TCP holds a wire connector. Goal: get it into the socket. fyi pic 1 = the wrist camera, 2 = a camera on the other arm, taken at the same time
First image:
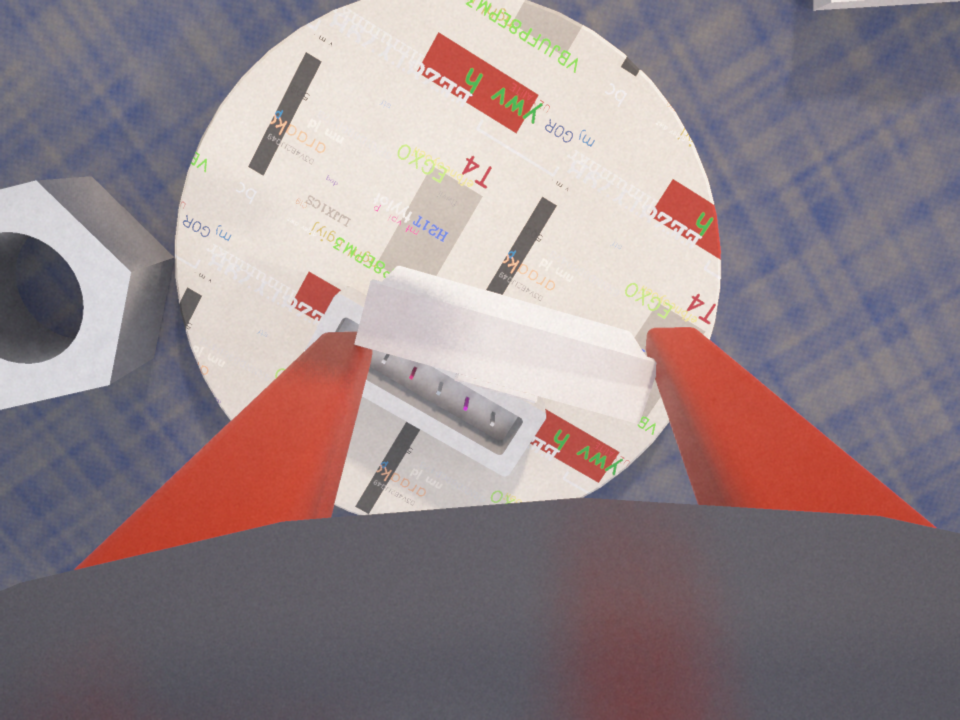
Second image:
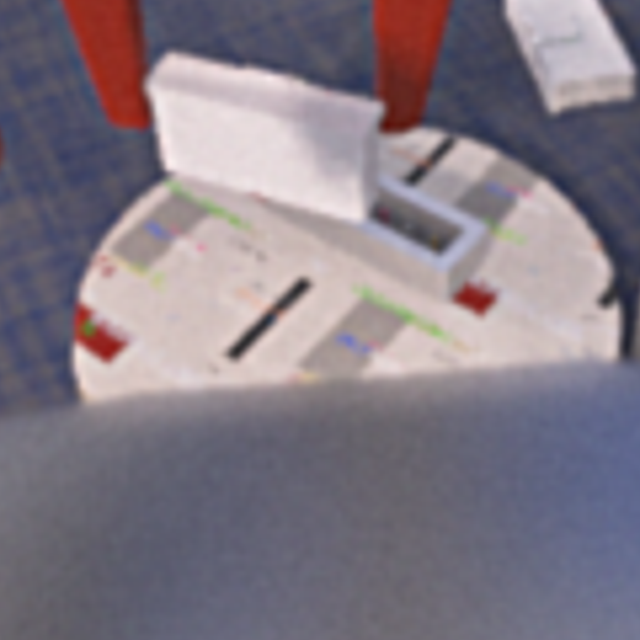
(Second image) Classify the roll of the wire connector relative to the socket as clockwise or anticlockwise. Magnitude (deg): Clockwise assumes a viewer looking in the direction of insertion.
15° anticlockwise

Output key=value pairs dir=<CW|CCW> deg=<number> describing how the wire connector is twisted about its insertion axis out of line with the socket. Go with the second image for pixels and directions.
dir=CCW deg=15

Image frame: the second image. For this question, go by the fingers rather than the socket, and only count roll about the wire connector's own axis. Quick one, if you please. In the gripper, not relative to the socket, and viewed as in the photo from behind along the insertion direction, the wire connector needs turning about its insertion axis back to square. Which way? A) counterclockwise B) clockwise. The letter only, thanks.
A

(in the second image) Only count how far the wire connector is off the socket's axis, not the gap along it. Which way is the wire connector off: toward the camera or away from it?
Toward the camera, 13.6 mm.

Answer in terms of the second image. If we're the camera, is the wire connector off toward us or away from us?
toward us
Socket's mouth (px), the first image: (424, 387)
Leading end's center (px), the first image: (507, 323)
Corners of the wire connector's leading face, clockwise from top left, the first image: (395, 264), (632, 331), (616, 381), (382, 315)
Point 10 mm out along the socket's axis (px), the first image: (418, 403)
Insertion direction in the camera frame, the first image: [0.03, -0.25, 0.97]
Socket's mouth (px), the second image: (371, 201)
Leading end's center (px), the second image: (270, 180)
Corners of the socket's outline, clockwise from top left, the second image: (281, 174), (308, 150), (466, 229), (441, 256)
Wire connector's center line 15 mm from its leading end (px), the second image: (263, 117)
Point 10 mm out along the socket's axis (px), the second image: (370, 164)
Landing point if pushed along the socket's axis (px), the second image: (280, 259)
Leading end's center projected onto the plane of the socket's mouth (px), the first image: (507, 300)
